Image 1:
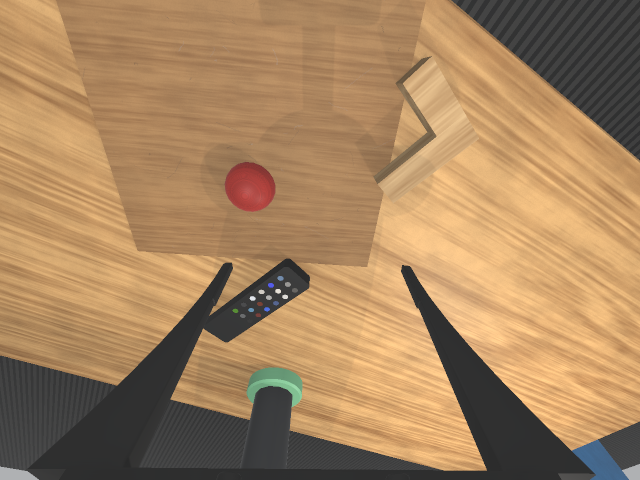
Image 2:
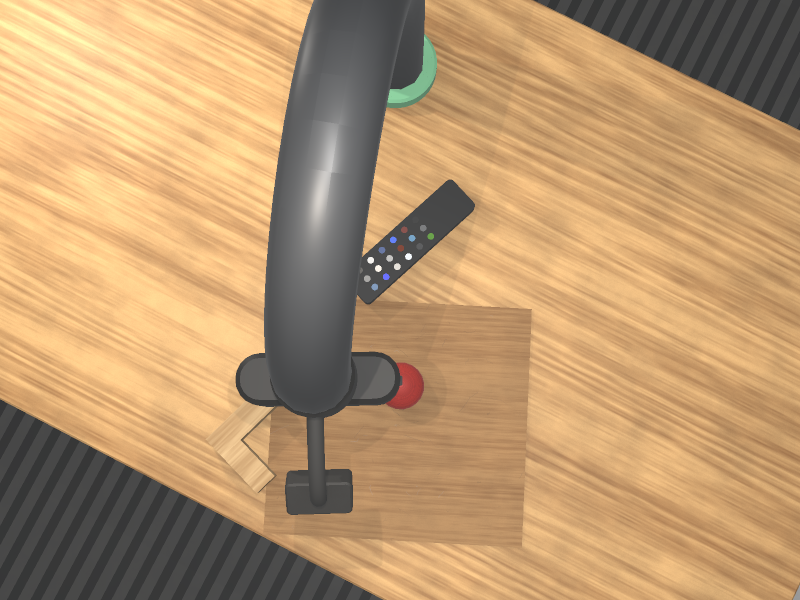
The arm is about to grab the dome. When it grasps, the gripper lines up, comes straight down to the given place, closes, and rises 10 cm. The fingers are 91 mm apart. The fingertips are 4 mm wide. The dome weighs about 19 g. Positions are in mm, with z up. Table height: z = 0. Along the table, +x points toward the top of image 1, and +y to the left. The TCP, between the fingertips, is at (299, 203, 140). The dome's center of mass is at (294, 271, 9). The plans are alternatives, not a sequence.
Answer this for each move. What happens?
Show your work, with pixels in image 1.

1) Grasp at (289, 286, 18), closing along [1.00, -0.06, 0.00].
Open fingertips: (237, 238) and (226, 148)
Their height above the table: 18 mm
Way in: clear.
The fingers overlap it by 4 mm from their tips.
They meet a corner or a slope.
That's too steep for friction to hold.
Answer: It slips out as the fingers close.

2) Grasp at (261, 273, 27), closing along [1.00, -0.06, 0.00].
Open fingertips: (250, 265) and (243, 183)
Their height above the table: 27 mm
Way in: clear.
Between the pads: nothing. They close 2 mm short of it.
Answer: The fingers miss it, and close on air.
